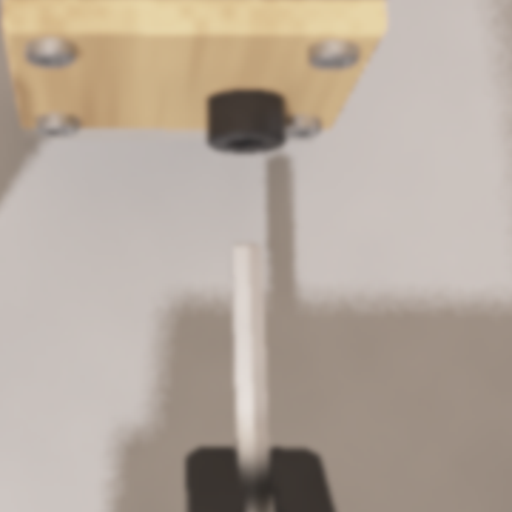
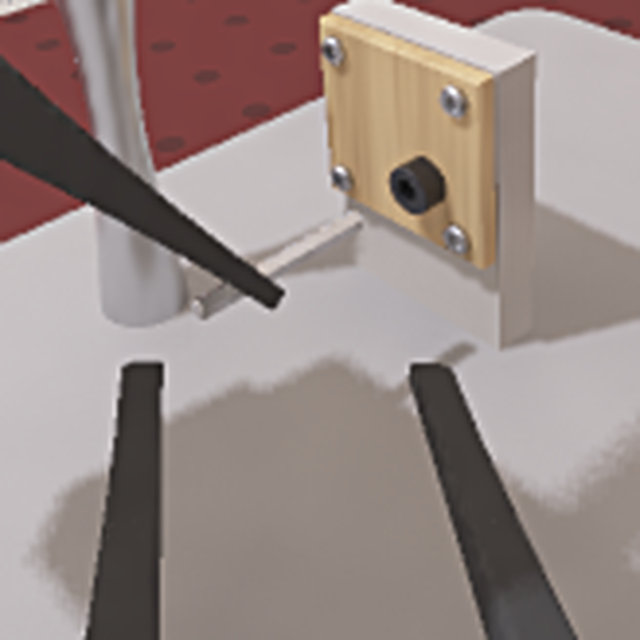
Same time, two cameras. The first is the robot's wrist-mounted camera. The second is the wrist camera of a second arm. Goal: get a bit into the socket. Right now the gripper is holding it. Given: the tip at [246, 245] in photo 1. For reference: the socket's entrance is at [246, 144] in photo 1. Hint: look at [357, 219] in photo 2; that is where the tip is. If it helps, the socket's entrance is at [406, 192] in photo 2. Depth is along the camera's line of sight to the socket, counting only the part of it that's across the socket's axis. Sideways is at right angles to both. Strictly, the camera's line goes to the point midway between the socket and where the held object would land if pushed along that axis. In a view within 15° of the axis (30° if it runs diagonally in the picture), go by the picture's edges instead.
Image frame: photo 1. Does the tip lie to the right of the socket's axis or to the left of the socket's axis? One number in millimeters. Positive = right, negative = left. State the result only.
-0.3
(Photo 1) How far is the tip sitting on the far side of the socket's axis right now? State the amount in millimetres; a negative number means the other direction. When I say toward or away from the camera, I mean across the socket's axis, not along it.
0.2
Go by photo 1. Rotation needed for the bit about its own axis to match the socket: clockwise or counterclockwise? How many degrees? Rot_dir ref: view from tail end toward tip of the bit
Hard to tell from this view: somewhere between 33° clockwise and 7° counterclockwise. A closer look or another angle would help.
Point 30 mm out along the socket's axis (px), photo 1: [252, 377]
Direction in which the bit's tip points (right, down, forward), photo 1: [0.00, -0.95, 0.32]
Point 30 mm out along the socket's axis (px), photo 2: [295, 255]
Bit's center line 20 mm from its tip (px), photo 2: [280, 263]
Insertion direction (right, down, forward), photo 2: [0.80, -0.34, 0.50]
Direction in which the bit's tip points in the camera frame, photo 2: [0.80, -0.34, 0.50]
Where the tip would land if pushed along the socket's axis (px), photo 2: [405, 192]
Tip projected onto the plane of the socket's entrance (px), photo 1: [244, 145]
